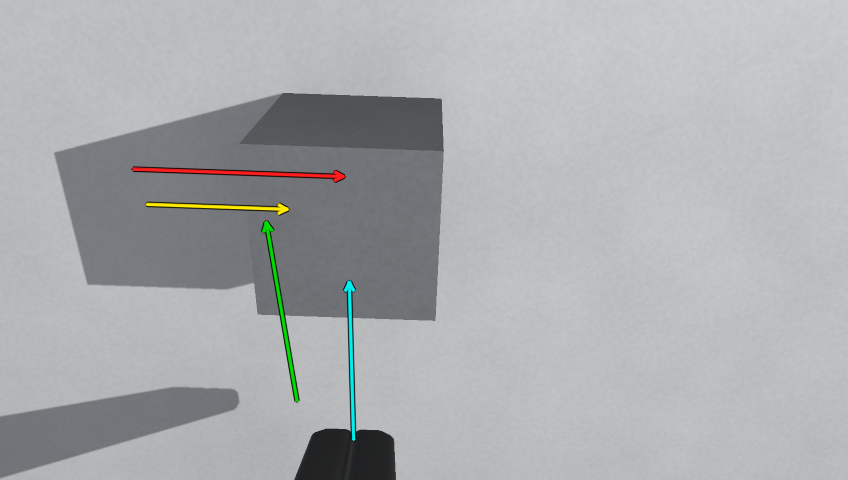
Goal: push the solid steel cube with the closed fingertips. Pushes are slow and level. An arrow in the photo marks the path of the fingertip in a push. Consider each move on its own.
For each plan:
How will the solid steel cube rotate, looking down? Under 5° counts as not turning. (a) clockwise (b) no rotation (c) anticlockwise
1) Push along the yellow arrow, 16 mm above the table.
b
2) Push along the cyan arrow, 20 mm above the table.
b
